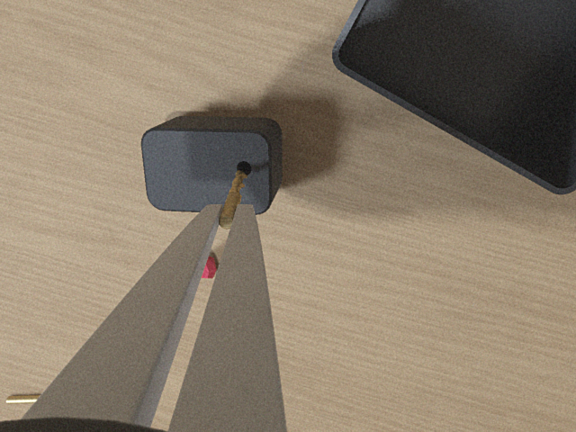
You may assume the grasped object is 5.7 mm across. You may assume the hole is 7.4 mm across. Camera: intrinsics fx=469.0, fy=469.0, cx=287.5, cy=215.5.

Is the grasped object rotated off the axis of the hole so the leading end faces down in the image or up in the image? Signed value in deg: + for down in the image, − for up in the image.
-1
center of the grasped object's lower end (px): (241, 174)
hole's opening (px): (244, 168)
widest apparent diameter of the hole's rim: 15 px
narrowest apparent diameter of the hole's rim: 14 px
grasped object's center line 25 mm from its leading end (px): (236, 191)
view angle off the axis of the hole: 20°
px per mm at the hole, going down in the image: 2.0
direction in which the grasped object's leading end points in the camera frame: [0.00, -0.37, 0.93]
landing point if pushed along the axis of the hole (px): (244, 171)
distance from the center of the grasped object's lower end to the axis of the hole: 1.5 mm
